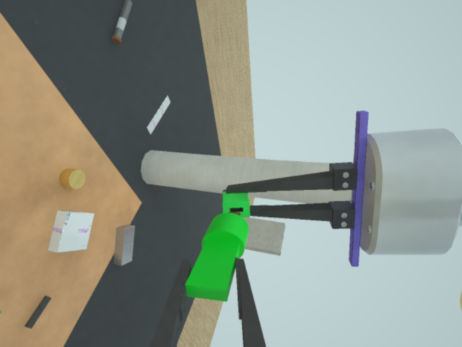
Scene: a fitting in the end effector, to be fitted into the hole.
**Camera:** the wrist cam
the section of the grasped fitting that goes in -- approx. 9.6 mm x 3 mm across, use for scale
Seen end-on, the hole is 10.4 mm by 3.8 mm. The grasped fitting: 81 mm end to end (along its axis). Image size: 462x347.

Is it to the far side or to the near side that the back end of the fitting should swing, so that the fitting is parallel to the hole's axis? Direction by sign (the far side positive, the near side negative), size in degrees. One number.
+1.4

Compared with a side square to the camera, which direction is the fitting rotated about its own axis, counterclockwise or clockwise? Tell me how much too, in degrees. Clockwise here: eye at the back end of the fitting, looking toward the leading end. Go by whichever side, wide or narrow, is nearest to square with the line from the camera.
18.9° counterclockwise

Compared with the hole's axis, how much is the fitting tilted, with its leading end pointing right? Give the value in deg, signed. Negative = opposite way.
+11.9

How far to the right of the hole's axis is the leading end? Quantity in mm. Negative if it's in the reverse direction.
-1.6

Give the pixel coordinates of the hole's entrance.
(236, 209)

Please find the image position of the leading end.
(234, 213)

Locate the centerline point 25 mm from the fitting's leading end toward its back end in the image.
(228, 231)

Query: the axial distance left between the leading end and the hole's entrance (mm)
6.4

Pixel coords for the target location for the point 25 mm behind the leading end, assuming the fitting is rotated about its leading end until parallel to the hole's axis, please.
(236, 231)

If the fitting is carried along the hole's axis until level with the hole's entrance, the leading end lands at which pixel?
(234, 210)

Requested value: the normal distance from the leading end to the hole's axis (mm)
1.6
